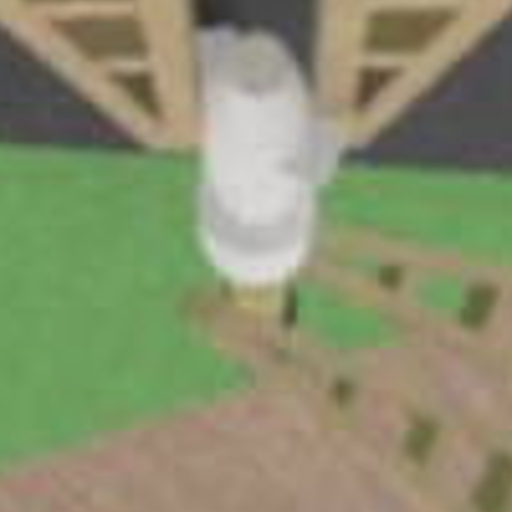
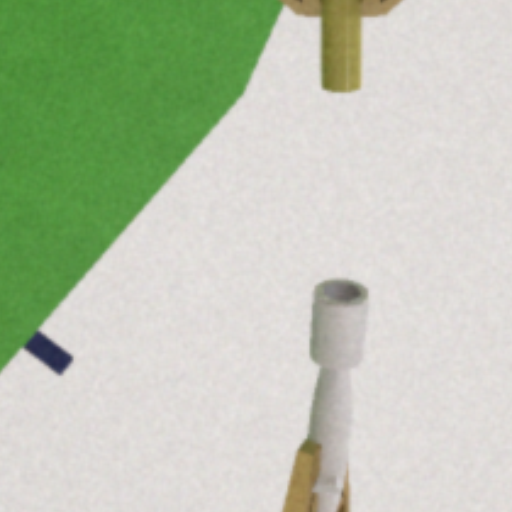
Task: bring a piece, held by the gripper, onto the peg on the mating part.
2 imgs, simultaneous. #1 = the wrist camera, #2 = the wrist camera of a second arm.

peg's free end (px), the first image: (257,270)
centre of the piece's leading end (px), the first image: (256,230)
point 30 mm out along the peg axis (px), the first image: (256,244)
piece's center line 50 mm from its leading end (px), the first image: (257,112)
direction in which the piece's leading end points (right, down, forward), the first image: [0.00, -0.03, 1.00]
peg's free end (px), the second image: (341,86)
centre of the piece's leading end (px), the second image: (341,291)
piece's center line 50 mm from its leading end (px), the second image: (326,474)
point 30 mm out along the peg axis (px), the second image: (341,228)
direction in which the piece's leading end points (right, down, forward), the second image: [0.08, -0.87, -0.49]
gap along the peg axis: 44.7 mm
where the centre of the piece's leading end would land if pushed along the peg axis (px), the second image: (342,86)
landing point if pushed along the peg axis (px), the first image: (257,272)
